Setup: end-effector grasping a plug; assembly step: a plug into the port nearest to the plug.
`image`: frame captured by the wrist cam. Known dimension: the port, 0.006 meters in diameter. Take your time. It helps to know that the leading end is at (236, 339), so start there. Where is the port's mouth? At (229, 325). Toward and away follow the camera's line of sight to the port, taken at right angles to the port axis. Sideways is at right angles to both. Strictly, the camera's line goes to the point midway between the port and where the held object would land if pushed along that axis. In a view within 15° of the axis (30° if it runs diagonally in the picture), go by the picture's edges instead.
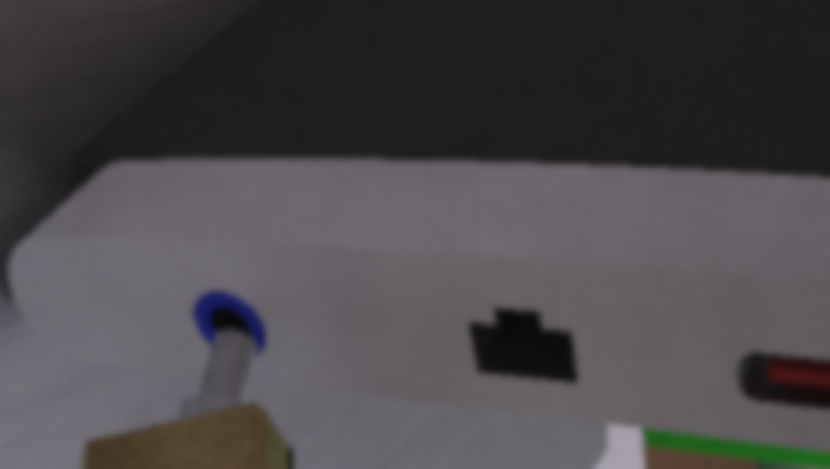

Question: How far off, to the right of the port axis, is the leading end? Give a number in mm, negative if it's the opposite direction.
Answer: 2

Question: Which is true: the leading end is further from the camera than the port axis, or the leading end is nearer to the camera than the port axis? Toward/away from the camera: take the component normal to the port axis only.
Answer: nearer

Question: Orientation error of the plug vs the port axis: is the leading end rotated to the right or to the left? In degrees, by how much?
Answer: left, 21°

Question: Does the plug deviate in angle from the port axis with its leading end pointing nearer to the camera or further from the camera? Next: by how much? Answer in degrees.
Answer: nearer, 5°
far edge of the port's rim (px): (219, 337)
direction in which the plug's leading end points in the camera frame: [0.21, -0.85, 0.48]
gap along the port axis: 3 mm
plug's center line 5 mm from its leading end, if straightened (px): (216, 363)
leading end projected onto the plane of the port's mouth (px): (246, 326)
